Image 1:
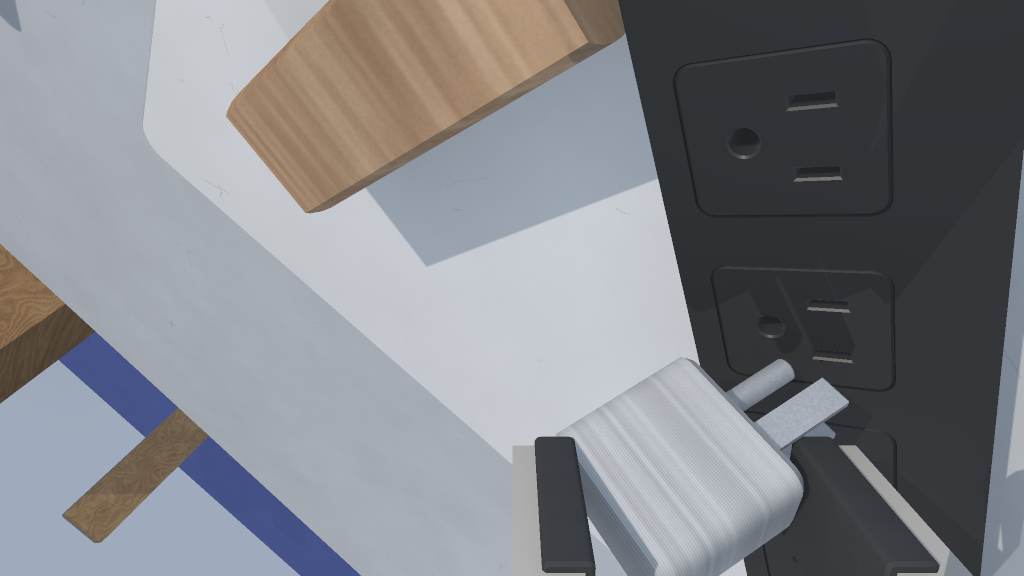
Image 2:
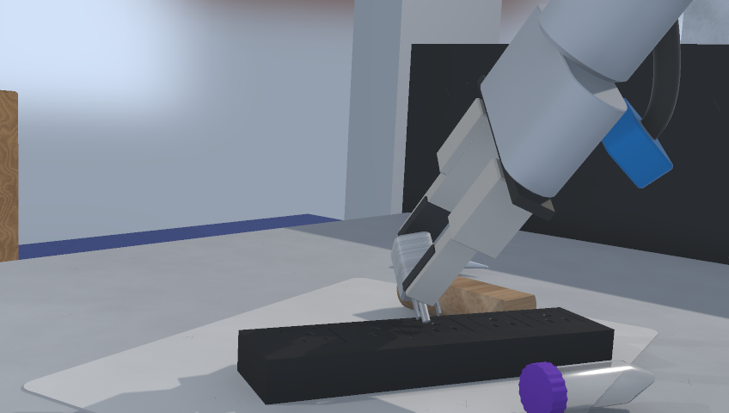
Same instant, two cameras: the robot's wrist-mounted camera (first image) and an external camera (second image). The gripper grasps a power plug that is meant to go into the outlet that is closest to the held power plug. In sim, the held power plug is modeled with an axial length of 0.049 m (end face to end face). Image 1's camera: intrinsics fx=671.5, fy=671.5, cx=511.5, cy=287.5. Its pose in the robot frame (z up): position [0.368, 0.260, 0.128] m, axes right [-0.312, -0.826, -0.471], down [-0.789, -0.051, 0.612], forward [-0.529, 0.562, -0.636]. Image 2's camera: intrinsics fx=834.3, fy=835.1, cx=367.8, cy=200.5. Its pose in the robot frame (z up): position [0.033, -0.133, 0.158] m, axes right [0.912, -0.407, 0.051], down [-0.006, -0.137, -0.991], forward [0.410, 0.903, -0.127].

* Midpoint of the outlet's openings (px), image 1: [801, 329]
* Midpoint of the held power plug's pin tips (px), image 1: [809, 388]
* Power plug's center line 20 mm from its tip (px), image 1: [728, 442]
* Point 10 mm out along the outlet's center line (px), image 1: [790, 364]
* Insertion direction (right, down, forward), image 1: [0.47, -0.61, 0.64]
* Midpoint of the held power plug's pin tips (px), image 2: [427, 319]
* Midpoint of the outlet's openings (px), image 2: [441, 326]
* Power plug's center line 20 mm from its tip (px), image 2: [420, 287]
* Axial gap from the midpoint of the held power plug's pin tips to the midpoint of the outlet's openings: 5.7 mm
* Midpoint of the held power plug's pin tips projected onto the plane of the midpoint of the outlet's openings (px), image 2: [427, 328]
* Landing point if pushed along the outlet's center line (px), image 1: [814, 368]

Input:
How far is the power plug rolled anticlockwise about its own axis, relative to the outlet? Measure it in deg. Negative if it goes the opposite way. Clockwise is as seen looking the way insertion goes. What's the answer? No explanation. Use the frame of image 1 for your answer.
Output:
-18

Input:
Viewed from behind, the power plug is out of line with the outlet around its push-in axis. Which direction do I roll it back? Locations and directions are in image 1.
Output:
Counterclockwise

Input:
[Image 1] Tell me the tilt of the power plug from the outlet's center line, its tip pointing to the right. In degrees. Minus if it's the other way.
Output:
33

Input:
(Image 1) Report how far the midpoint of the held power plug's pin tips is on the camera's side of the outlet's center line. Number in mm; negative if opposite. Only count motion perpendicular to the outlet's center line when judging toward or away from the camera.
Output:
-9.4

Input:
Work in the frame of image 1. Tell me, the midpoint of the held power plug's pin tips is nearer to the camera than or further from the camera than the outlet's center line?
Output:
Further

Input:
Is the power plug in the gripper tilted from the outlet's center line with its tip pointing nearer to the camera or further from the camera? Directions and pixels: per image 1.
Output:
Nearer

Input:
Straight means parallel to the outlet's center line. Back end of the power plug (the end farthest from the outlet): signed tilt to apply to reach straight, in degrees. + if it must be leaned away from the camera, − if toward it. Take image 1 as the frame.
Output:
-11°

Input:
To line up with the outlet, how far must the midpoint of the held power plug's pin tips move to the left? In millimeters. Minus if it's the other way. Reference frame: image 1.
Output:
4.3

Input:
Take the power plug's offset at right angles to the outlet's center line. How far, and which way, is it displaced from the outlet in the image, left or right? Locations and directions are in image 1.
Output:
4.3 mm right
